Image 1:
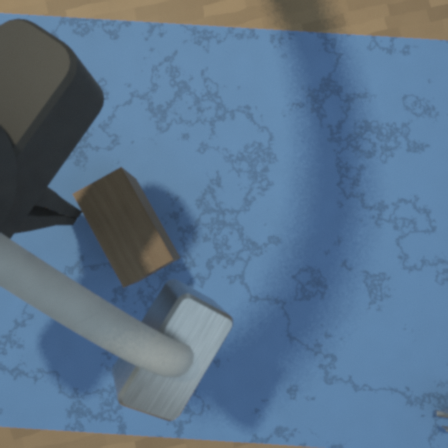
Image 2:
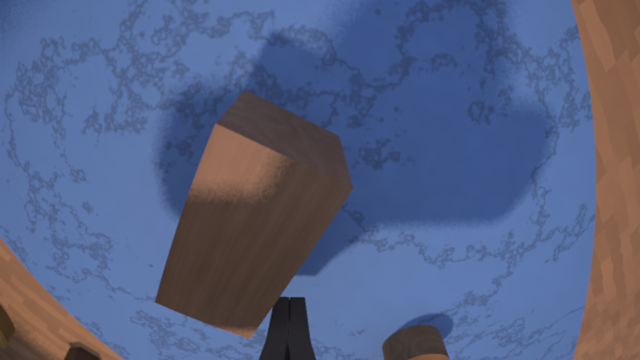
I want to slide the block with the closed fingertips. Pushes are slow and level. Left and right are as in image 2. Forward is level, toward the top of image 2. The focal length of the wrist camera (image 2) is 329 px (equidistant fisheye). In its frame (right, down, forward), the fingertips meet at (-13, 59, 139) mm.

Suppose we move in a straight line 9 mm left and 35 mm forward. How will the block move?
It slides, and turns clockwise by about 15° (seen from above).

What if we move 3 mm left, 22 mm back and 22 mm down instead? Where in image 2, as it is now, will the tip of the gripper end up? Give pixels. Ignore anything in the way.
(288, 307)
